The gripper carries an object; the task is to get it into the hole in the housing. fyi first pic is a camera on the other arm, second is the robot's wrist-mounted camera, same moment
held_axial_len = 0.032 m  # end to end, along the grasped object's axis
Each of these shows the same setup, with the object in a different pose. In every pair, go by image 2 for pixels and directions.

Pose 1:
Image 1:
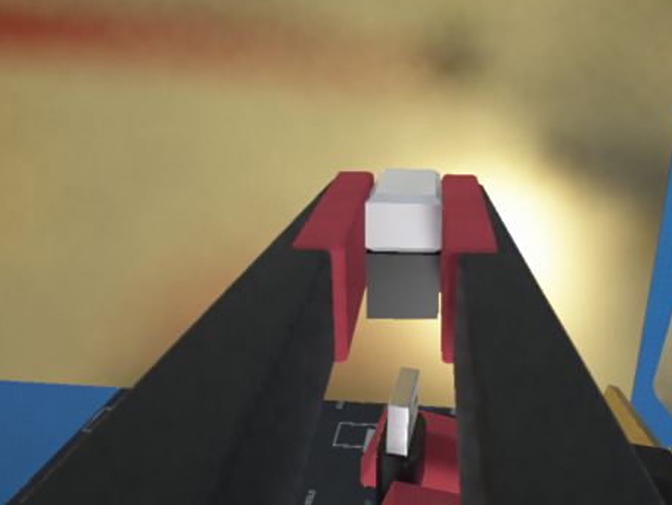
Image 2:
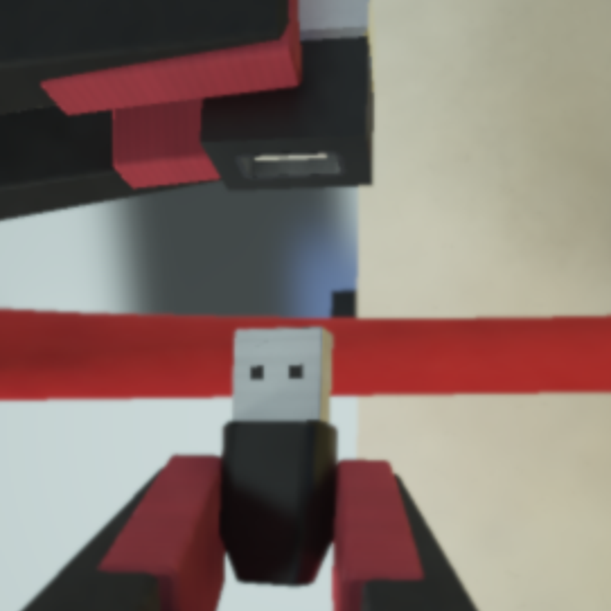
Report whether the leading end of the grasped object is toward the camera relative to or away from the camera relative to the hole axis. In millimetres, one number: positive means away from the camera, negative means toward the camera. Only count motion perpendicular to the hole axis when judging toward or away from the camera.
0
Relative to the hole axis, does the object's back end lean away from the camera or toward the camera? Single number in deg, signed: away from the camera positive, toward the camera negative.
1
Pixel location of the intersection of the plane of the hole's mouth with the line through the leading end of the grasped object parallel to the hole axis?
[289, 165]
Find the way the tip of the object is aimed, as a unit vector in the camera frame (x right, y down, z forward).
[0.03, -1.00, 0.09]

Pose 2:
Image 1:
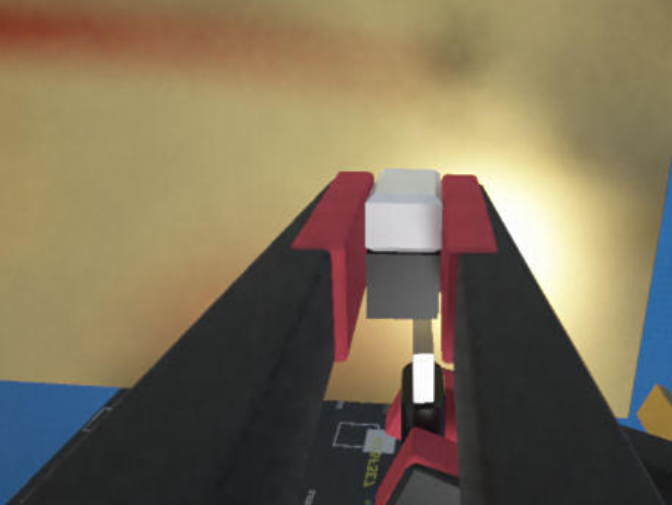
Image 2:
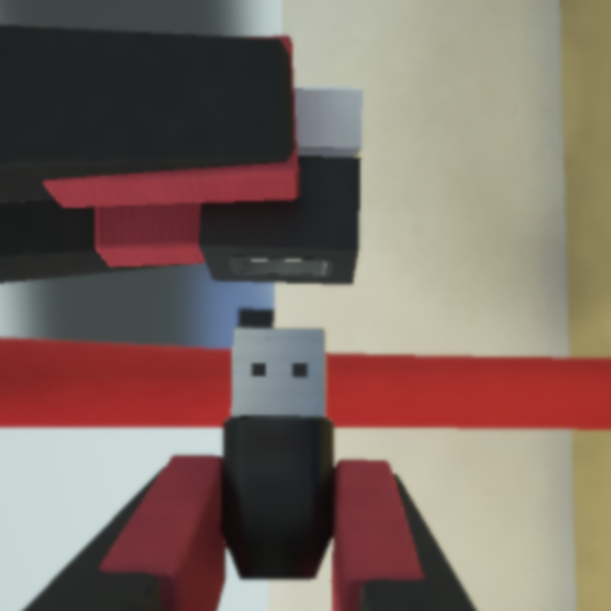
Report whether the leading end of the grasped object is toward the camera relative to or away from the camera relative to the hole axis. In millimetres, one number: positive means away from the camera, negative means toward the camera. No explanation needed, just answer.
-4
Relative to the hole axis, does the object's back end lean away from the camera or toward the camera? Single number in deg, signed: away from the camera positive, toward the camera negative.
-2
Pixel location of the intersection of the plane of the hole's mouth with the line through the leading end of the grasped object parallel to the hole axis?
[282, 256]
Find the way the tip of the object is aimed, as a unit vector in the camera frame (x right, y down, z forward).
[0.00, -0.99, 0.16]

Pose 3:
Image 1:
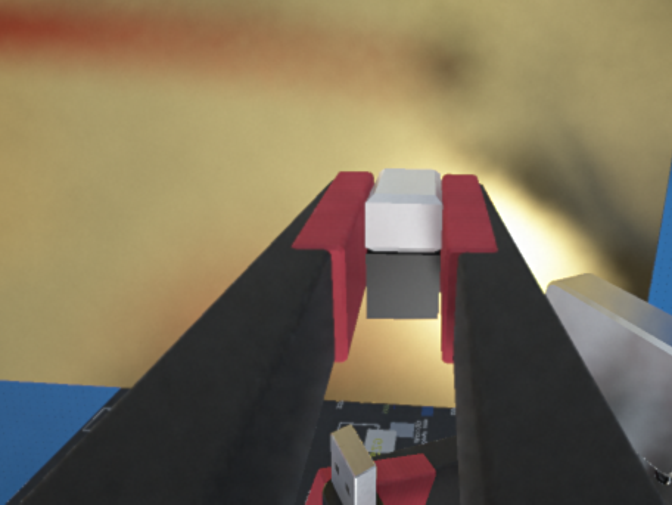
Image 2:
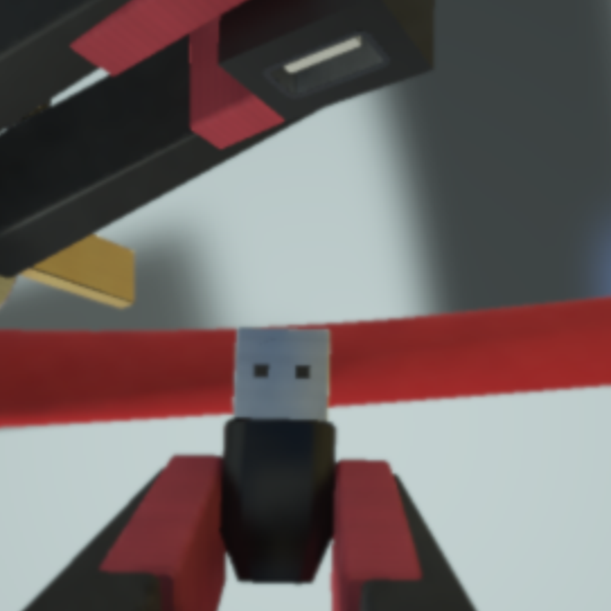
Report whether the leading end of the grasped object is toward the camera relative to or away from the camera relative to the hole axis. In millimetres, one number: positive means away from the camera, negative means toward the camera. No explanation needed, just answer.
14
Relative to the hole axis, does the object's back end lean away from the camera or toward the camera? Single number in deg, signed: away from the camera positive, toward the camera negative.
0
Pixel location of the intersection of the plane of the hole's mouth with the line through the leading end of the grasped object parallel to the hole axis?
[291, 132]
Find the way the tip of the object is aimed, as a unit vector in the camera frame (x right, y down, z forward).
[0.03, -0.99, 0.11]
